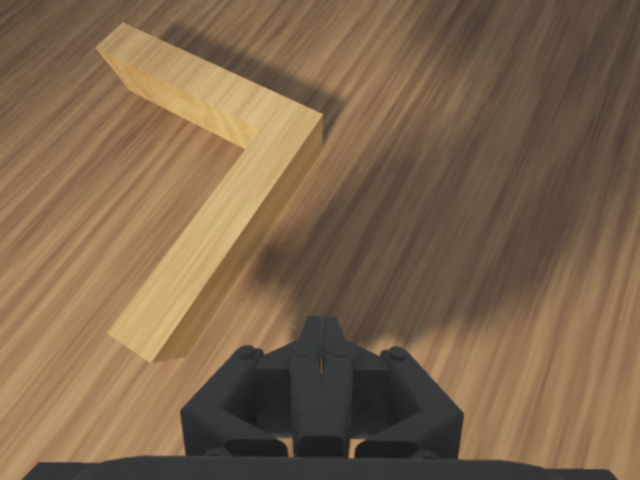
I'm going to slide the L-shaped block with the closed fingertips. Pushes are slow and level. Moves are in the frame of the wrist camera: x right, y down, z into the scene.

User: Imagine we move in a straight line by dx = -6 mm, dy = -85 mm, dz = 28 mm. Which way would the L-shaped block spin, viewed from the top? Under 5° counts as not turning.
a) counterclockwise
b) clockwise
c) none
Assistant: a

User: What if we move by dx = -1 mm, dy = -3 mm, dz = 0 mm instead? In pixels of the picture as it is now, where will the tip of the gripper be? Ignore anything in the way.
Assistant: (317, 335)
